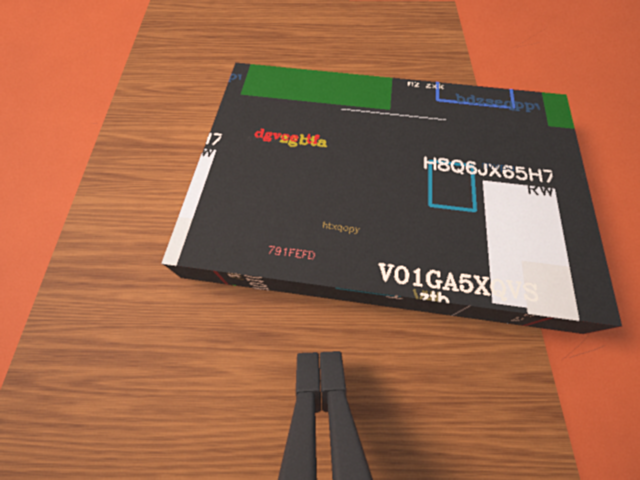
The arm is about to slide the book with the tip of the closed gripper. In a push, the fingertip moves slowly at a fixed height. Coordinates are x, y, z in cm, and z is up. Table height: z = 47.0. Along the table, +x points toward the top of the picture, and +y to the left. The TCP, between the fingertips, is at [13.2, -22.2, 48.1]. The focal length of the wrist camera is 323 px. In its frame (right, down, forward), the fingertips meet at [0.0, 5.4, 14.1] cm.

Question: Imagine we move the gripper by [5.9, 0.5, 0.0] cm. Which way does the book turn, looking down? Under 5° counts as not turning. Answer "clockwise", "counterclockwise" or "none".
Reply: clockwise

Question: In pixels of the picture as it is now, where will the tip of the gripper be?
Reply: [310, 239]

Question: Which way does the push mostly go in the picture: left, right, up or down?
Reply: up

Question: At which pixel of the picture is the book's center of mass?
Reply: [386, 180]
